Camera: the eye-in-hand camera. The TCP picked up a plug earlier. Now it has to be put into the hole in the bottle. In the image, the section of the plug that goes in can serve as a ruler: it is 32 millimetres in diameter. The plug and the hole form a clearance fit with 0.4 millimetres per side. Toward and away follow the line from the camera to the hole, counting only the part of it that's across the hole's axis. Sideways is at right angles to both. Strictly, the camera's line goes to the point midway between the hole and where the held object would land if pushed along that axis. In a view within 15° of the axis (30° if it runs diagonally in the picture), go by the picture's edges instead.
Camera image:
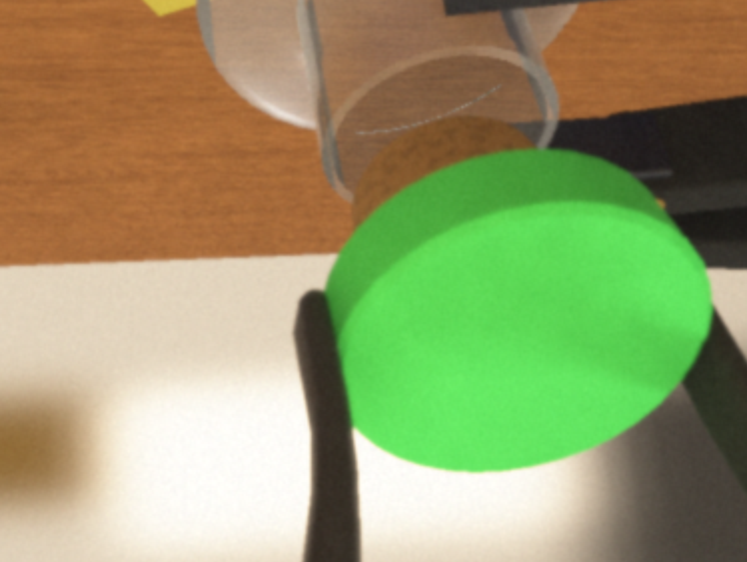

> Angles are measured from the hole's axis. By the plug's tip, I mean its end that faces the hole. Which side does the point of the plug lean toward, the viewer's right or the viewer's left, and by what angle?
The viewer's left, 5°

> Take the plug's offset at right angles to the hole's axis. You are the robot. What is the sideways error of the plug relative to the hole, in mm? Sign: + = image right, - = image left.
-1.1 mm

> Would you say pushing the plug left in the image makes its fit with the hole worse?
Yes

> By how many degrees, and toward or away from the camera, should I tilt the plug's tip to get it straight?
14 degrees, toward the camera.

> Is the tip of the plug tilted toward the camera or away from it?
away

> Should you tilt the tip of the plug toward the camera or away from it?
toward

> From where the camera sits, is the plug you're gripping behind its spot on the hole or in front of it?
Behind

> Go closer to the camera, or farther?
Closer.

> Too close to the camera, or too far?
Too far.
